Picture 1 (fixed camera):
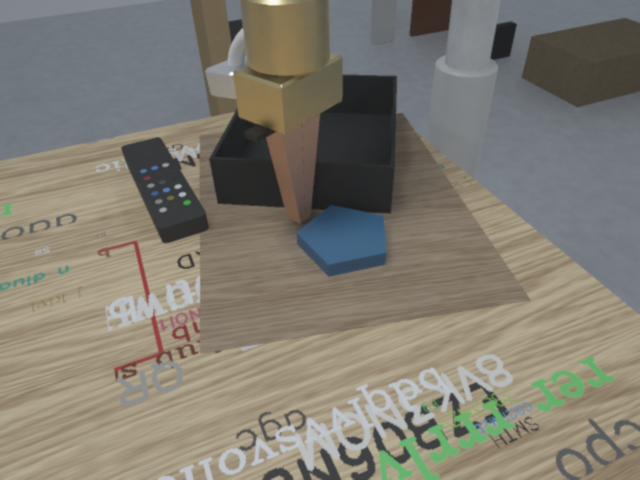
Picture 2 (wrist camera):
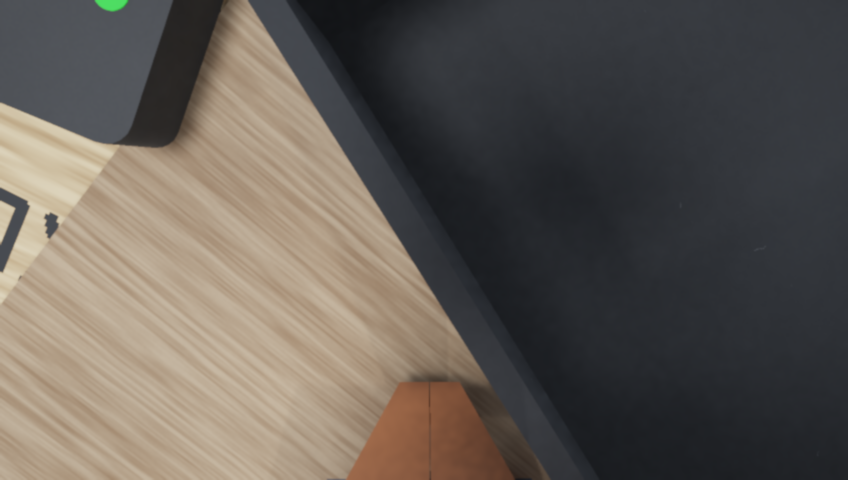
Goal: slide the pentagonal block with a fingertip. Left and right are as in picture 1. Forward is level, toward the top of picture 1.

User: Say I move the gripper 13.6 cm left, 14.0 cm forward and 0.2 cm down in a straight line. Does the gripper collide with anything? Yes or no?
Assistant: Yes
